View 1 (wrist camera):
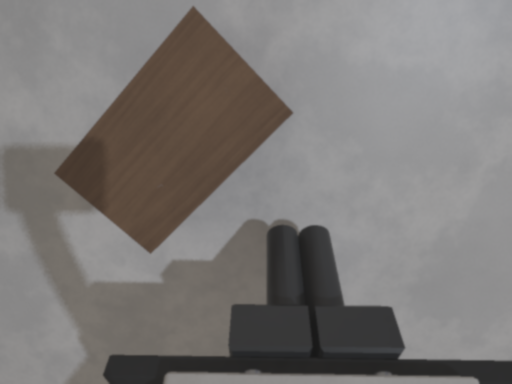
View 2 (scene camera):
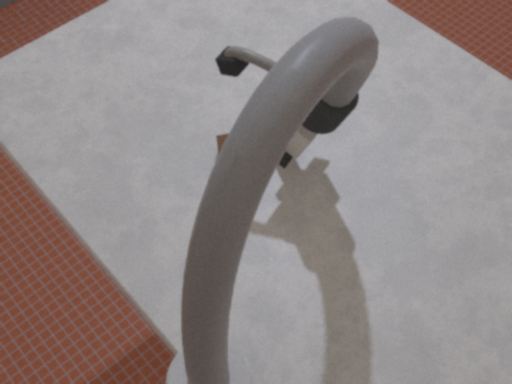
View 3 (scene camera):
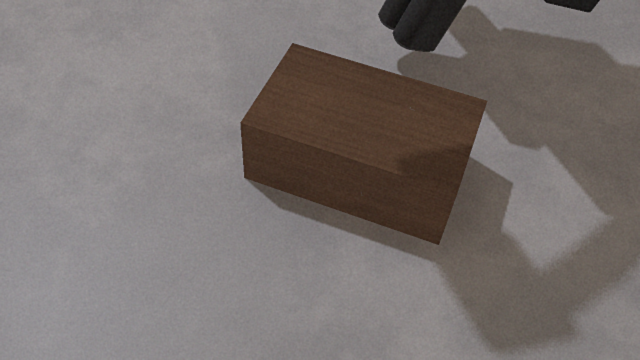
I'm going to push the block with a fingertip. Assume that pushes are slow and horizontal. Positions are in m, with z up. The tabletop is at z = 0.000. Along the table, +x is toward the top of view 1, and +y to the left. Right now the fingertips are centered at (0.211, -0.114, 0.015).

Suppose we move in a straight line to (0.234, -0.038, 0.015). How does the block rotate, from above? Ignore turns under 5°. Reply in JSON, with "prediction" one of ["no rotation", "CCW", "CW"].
{"prediction": "CW"}
